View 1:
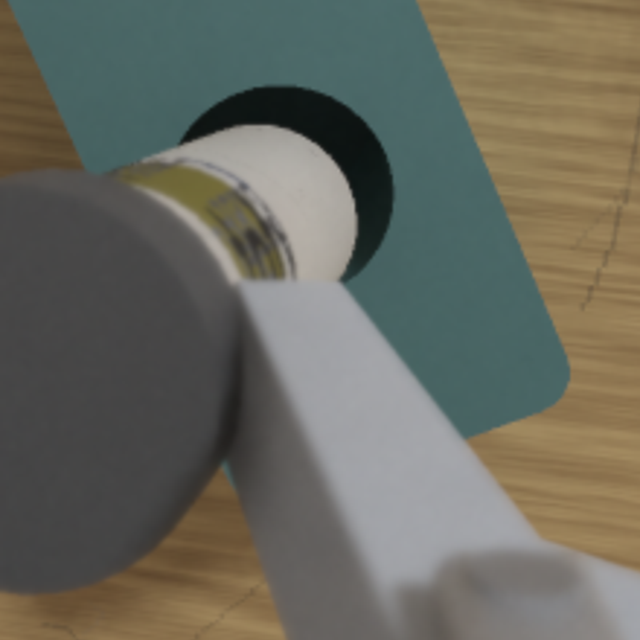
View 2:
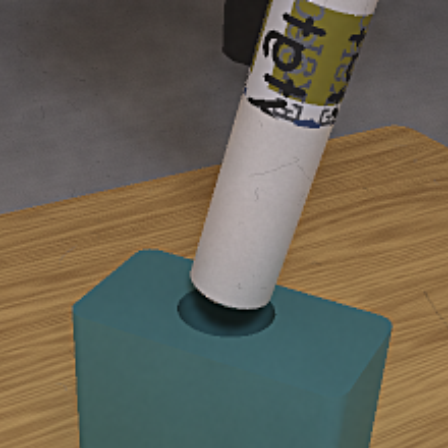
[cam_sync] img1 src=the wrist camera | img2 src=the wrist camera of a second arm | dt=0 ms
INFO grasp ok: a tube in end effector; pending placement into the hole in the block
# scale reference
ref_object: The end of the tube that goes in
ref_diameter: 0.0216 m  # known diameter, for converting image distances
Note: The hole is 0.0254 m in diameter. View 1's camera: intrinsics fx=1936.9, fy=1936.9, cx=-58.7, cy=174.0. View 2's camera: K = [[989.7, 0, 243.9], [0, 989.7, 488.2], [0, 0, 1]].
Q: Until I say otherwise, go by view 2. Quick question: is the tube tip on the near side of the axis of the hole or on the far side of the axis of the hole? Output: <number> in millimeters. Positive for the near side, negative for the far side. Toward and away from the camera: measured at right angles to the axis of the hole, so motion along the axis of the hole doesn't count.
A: -2.7
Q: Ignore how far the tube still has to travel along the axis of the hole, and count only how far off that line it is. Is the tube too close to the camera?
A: No.
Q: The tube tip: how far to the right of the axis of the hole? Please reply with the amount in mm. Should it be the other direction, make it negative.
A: 0.5
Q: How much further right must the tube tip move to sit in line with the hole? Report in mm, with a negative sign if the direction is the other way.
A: -0.5
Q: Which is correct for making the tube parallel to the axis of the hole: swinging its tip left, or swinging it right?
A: right
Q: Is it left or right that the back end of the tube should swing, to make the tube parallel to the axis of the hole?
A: left
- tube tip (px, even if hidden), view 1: x=258, y=221
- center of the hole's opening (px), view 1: x=278, y=195
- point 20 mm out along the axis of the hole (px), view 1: x=280, y=244
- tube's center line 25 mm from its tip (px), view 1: x=218, y=248
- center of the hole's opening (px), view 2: x=226, y=310
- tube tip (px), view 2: x=230, y=287
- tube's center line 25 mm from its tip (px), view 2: x=258, y=200
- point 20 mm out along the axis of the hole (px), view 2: x=230, y=239
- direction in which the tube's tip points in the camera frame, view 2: [-0.28, 0.71, 0.64]
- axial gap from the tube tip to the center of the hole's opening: 5.1 mm
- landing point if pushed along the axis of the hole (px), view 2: x=228, y=304
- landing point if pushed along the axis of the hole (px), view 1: x=258, y=209
